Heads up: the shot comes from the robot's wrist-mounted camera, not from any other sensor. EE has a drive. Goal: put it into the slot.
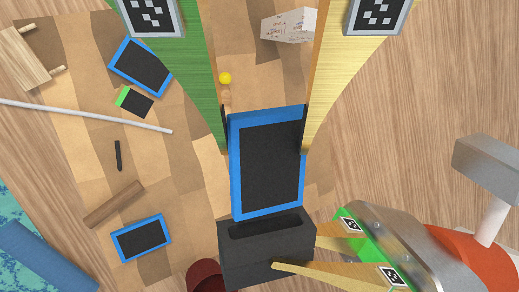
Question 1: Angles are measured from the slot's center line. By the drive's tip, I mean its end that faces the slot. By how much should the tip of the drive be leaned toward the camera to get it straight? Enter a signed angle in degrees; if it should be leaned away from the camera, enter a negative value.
-1.5°
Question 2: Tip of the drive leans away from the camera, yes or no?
No
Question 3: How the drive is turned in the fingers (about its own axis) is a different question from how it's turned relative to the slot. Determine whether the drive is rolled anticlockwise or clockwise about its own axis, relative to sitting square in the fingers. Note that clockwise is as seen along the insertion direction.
Anticlockwise
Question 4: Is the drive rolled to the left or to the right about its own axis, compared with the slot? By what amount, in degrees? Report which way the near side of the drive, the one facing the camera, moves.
4.4° right
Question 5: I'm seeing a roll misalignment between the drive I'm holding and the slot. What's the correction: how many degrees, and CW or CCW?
4.4° CW
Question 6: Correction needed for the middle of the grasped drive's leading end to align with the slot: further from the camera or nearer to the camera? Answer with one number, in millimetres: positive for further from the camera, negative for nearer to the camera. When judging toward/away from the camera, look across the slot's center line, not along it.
2.6
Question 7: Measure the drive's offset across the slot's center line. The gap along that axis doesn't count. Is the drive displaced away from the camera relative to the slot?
No
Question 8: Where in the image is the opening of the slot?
(265, 224)
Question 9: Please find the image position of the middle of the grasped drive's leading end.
(267, 209)
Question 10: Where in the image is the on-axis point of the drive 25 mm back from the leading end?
(268, 173)
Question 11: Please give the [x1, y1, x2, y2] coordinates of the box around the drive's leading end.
[232, 198, 301, 222]
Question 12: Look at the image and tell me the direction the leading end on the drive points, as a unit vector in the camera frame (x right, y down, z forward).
[0.00, 0.89, 0.46]
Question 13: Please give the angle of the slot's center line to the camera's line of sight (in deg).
46.9
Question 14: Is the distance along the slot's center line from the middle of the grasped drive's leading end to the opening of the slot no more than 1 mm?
No
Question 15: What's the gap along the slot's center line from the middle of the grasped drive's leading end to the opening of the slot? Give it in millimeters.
13.9 mm
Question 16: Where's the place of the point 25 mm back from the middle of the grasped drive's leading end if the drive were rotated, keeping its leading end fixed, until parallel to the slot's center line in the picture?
(268, 173)
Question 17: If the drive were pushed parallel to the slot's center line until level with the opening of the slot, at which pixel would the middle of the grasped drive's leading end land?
(267, 227)
